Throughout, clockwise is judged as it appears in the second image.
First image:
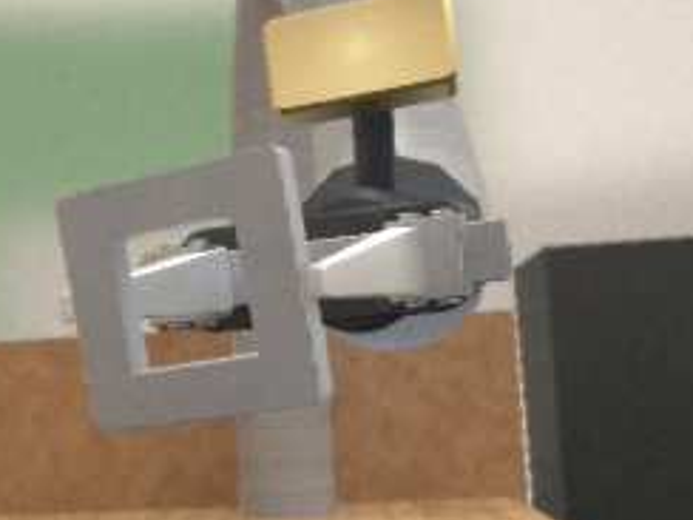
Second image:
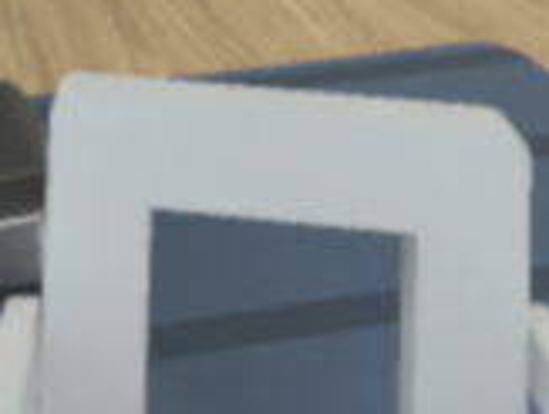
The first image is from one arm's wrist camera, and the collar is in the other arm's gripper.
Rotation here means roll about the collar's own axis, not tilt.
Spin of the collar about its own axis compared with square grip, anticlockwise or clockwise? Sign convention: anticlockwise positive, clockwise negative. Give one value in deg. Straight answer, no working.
-4

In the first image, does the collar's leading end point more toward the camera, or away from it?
toward
